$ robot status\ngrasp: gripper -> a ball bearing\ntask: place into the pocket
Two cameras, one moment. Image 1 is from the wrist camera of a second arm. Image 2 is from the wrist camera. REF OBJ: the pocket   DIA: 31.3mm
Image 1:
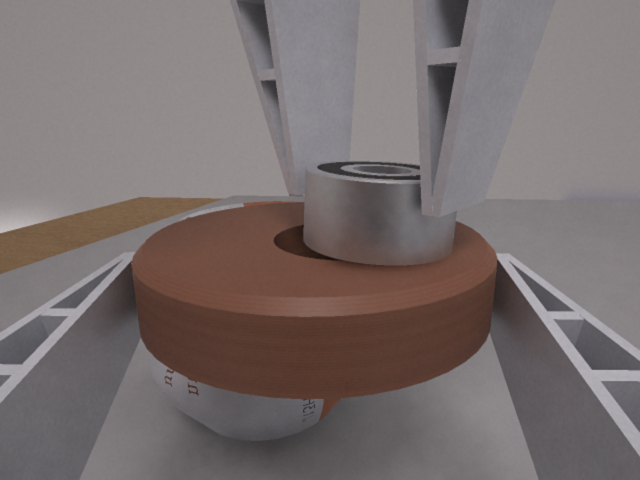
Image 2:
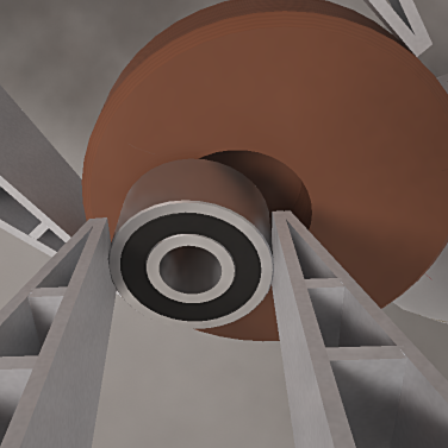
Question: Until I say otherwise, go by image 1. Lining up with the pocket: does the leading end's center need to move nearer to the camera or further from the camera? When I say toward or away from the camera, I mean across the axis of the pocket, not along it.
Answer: Further

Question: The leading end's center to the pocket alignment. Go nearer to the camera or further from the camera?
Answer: Further

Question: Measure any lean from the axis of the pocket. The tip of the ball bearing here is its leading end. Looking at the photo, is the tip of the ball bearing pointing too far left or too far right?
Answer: It's pointing too far left.

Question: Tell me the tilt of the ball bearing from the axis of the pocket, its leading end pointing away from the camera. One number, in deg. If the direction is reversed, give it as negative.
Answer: 0

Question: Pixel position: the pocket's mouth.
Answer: [345, 238]

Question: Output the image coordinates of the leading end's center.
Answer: [376, 241]

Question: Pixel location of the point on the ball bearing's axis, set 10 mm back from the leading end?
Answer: [380, 193]

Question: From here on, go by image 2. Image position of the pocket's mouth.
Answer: [235, 217]

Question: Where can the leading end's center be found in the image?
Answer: [195, 223]

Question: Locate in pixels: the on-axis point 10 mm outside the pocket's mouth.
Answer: [237, 246]

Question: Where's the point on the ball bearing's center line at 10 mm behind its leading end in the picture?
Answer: [192, 254]

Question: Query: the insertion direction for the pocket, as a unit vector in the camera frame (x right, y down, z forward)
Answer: [0.03, -0.50, 0.86]

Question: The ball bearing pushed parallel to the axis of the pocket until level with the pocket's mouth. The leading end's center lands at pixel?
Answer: [195, 221]

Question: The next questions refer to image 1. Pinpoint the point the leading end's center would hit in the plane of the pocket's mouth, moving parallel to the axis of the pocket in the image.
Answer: [376, 244]
